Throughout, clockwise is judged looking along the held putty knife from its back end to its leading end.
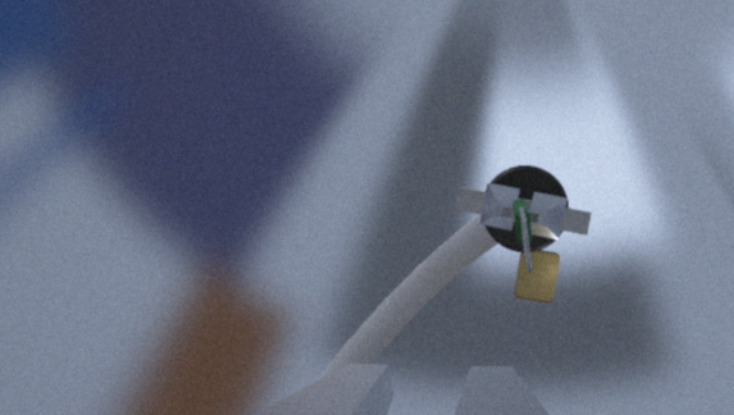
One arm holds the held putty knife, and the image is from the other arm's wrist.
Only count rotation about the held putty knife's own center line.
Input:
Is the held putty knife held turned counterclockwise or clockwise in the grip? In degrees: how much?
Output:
17° clockwise
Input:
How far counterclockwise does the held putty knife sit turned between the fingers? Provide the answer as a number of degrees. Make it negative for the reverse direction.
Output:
-17
